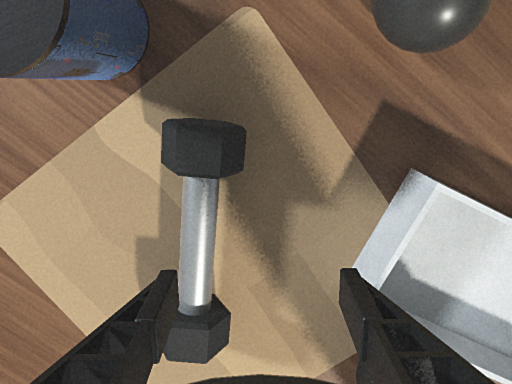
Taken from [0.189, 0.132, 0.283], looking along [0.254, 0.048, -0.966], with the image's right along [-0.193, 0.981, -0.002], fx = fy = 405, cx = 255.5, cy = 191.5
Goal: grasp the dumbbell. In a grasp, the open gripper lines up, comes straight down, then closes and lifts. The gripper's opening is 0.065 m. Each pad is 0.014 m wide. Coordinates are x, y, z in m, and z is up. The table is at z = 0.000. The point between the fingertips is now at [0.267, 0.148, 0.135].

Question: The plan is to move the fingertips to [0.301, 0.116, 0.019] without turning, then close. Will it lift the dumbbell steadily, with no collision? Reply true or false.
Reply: true

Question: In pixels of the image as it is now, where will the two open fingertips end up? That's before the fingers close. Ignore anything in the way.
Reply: [156, 240] and [249, 239]

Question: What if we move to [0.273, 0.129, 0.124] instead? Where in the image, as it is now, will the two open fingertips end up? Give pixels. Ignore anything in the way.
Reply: [137, 278] and [288, 277]
